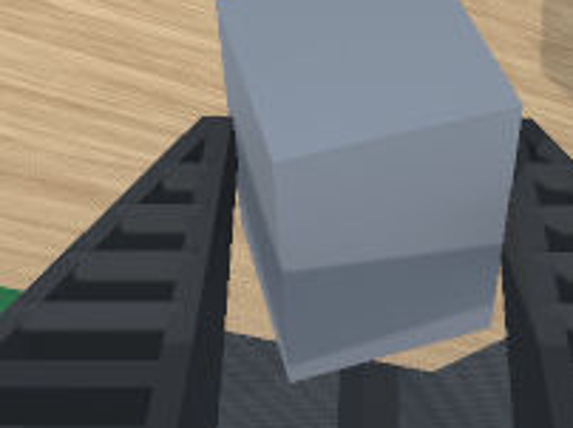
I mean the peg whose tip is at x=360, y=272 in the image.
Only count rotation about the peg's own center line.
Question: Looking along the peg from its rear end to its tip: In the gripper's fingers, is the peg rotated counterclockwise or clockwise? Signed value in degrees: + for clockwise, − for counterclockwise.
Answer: -17.8

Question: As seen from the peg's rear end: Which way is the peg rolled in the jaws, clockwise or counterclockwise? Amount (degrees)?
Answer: Counterclockwise, 17.8°

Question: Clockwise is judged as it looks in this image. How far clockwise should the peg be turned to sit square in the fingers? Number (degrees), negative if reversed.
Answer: +17.8

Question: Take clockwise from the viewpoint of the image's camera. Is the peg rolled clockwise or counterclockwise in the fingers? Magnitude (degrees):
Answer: Counterclockwise, 17.8°
